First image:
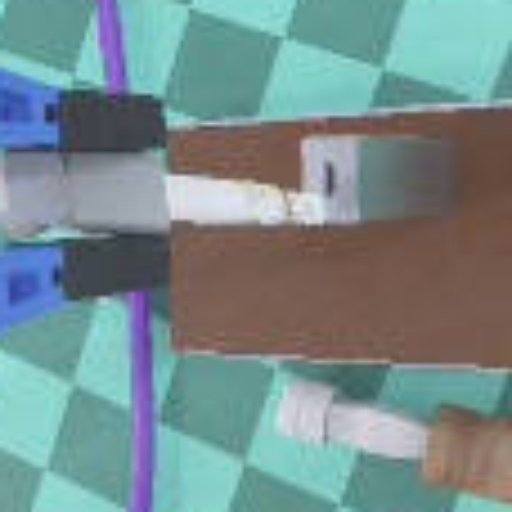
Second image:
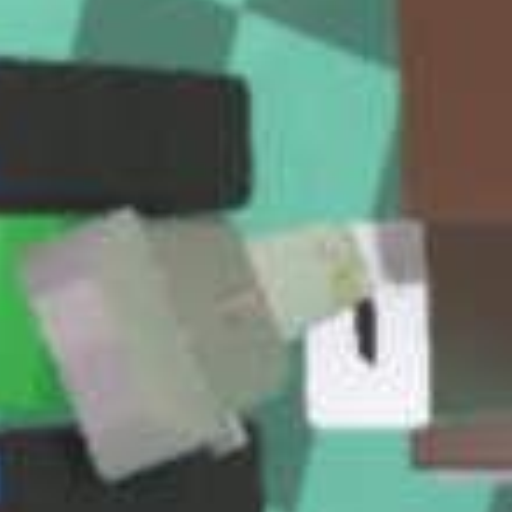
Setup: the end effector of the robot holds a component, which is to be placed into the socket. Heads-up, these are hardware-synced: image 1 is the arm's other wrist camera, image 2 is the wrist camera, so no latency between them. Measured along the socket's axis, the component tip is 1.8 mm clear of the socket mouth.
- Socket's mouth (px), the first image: (329, 180)
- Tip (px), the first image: (321, 208)
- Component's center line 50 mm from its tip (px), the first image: (66, 189)
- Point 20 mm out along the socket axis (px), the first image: (271, 181)
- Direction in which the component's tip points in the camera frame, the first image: [0.80, 0.02, 0.60]
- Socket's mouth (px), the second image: (365, 324)
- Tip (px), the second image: (357, 259)
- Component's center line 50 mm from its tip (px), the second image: (151, 333)
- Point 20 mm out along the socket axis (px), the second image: (204, 331)
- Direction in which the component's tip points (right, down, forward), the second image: [0.28, -0.16, 0.95]
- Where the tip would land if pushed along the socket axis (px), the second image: (371, 259)
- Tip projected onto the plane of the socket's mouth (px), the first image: (326, 207)
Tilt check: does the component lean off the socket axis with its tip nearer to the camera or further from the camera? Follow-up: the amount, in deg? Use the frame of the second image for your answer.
Further, 18 deg
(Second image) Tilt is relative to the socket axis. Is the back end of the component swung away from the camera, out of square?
No
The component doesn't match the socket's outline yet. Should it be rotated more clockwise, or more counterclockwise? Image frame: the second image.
It should be rotated more clockwise.
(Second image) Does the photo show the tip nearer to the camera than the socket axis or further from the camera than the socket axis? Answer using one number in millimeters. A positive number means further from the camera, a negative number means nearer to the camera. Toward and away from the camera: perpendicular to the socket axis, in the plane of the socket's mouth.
-0.6
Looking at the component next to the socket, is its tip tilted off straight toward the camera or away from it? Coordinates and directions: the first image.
Its tip is tilted off toward the camera.
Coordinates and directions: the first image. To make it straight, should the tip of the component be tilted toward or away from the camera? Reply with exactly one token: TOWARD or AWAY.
AWAY
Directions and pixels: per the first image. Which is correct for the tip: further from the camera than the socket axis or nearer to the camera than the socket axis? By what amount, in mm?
Further, 0.7 mm
